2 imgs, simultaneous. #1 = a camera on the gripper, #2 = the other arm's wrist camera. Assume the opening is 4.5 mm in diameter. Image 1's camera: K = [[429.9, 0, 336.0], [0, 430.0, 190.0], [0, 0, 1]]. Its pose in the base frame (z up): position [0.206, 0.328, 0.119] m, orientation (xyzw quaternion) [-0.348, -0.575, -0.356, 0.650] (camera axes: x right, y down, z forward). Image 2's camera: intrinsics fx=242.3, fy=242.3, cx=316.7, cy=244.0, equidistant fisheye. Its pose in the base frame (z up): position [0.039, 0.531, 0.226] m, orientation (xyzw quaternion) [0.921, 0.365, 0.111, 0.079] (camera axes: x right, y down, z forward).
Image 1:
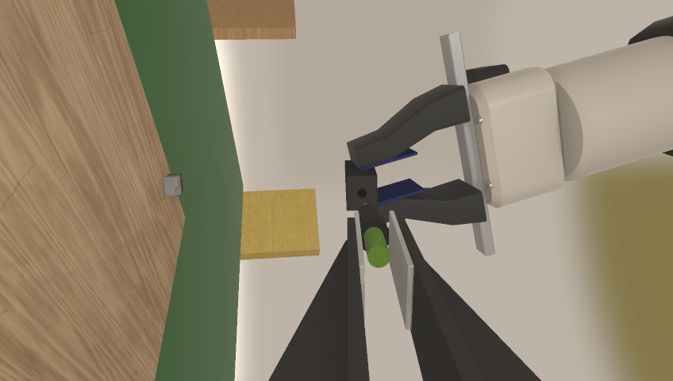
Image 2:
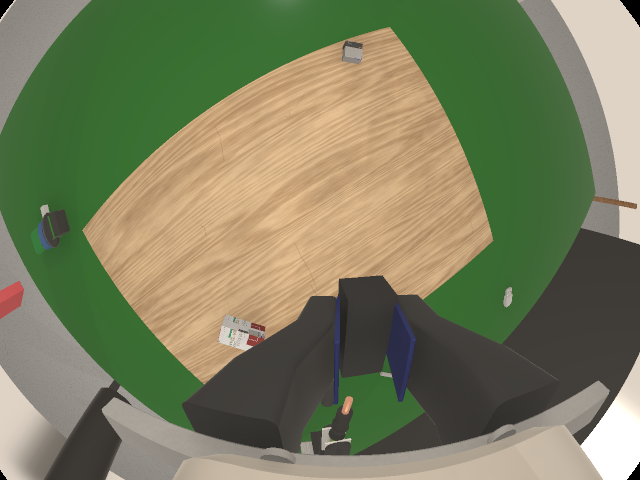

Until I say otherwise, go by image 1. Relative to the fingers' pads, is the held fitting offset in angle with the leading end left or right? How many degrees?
left, 0.1 degrees

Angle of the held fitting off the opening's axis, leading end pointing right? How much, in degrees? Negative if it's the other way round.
-1.0

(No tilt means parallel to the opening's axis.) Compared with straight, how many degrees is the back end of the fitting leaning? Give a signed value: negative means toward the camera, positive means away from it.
-5.5°

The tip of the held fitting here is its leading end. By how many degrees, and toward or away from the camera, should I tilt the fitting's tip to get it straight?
5.5 degrees, toward the camera.

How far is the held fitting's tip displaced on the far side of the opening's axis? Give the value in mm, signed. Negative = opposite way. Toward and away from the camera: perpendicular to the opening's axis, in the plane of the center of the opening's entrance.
-1.3

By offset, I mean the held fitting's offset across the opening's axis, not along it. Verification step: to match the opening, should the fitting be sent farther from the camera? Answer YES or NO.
YES

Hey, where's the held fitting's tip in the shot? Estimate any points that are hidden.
(366, 208)

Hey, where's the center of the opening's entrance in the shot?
(362, 193)

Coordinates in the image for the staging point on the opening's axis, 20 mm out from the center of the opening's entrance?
(364, 206)

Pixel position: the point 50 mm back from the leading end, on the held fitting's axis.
(375, 244)

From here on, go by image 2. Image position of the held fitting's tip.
(349, 399)

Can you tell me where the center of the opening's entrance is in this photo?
(357, 363)

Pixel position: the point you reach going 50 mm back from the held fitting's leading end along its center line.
(335, 439)

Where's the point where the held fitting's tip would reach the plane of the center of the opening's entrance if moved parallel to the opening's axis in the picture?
(354, 364)

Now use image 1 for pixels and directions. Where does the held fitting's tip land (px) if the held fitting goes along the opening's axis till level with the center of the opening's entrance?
(363, 190)
